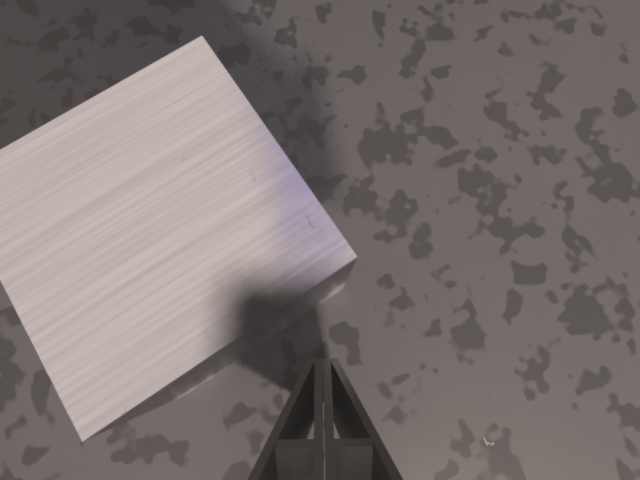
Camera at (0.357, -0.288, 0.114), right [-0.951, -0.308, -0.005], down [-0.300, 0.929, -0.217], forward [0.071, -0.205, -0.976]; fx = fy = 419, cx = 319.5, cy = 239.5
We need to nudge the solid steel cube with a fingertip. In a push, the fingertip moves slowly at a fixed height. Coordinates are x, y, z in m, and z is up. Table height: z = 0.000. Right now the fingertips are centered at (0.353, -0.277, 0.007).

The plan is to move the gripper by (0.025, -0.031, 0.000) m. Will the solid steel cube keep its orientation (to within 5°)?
No
